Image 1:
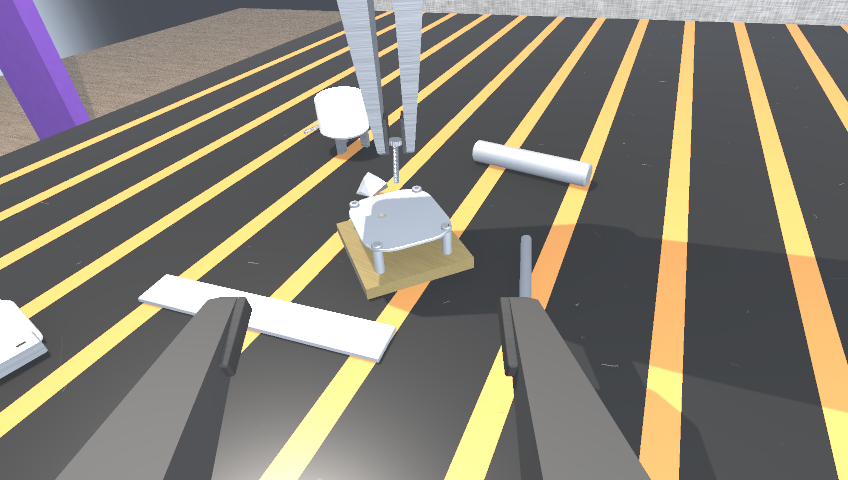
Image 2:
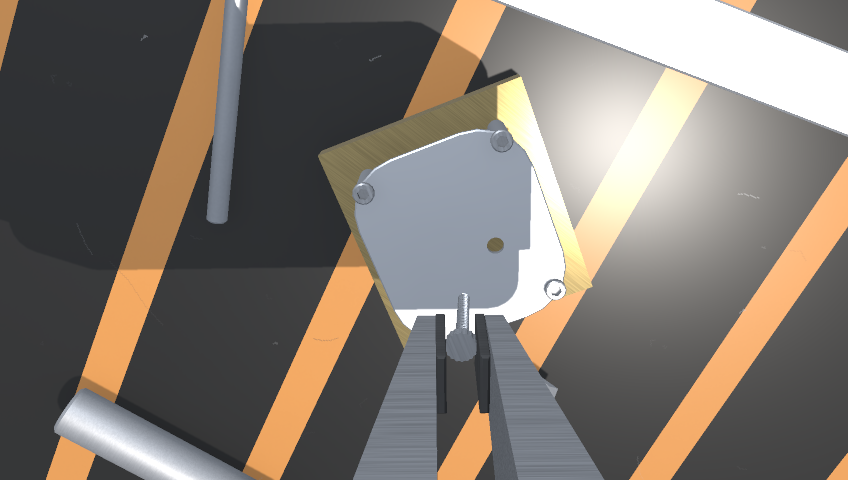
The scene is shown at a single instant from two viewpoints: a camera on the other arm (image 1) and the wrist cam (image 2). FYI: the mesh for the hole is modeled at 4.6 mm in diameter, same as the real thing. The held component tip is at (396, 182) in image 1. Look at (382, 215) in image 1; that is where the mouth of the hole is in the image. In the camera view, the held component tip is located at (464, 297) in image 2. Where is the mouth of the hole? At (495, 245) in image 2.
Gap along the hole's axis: 15.6 mm
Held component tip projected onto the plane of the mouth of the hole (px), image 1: (398, 207)
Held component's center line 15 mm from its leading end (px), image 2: (462, 326)
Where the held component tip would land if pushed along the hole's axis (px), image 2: (461, 274)
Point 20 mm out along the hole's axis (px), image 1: (378, 183)

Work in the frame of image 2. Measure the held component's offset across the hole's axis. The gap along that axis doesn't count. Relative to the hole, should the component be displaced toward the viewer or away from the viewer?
Toward the viewer

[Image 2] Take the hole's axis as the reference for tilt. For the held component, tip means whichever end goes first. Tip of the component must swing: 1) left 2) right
1

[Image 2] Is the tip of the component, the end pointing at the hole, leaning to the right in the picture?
Yes
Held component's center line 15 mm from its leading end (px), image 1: (395, 157)
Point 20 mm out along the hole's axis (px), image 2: (502, 273)

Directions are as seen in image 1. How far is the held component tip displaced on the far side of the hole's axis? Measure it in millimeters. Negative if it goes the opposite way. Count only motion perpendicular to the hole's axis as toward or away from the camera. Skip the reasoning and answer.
7.2
